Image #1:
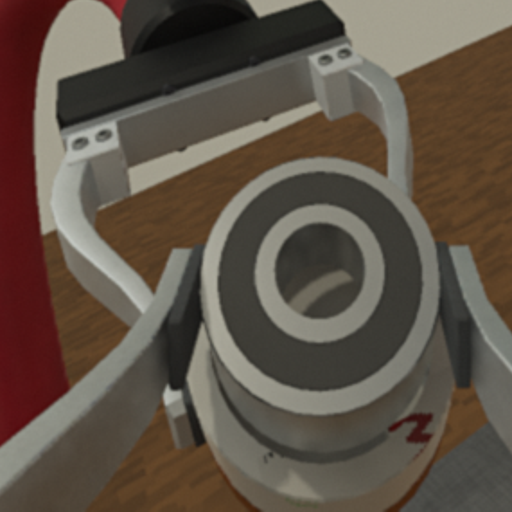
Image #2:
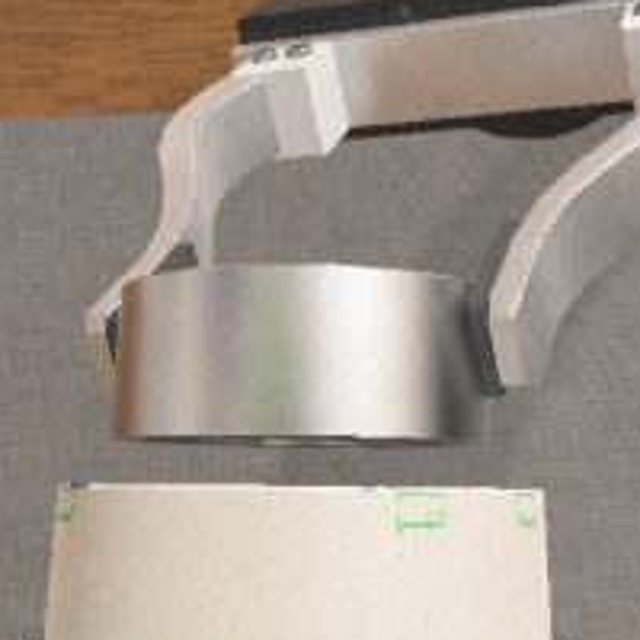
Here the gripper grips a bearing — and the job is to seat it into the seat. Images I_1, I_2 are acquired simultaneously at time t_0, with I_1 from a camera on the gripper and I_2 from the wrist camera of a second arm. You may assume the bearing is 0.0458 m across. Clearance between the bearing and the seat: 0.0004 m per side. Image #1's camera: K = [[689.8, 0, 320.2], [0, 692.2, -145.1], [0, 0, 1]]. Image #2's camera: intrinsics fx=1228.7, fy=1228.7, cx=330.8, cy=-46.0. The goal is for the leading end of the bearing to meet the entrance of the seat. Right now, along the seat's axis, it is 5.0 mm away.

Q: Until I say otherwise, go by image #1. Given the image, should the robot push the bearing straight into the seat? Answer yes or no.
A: Yes. It's lined up and straight, so push it straight in.
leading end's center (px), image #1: [322, 309]
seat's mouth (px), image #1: [321, 319]
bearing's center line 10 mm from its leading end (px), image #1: [320, 286]
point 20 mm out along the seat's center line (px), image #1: [318, 274]
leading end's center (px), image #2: [300, 442]
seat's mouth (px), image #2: [301, 487]
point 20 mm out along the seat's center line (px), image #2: [304, 313]
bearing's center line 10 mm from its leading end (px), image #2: [302, 355]
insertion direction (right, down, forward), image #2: [-0.01, 0.92, -0.40]
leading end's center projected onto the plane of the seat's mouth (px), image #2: [299, 487]
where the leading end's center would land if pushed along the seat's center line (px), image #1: [322, 319]
